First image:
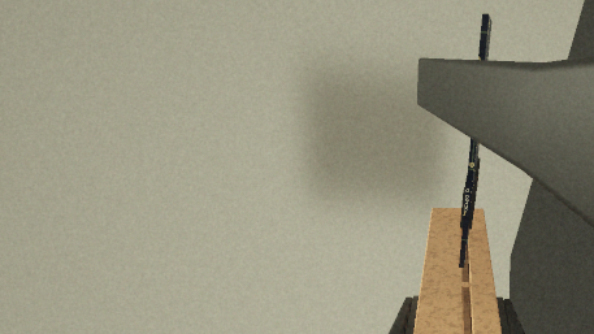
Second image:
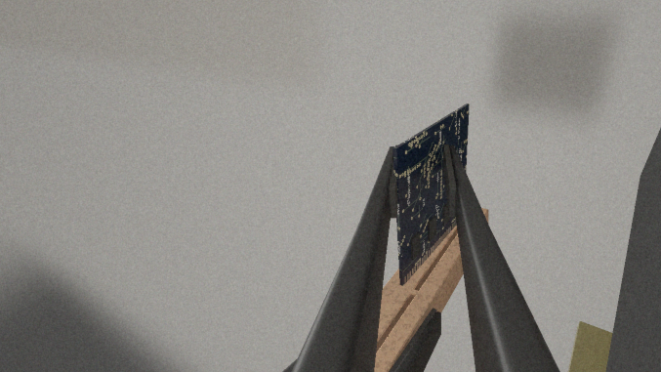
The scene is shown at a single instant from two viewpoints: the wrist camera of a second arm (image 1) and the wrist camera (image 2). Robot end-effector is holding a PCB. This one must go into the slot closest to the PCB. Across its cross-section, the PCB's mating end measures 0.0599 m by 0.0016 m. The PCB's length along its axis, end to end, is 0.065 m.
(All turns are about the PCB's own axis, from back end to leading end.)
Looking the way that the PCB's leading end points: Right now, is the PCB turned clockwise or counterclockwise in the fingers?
clockwise
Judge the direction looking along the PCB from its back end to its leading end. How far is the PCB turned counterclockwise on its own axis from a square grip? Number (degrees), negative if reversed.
-32
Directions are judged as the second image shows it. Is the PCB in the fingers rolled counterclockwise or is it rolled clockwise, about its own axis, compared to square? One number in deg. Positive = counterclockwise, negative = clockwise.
-32
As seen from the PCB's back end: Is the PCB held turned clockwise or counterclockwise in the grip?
clockwise
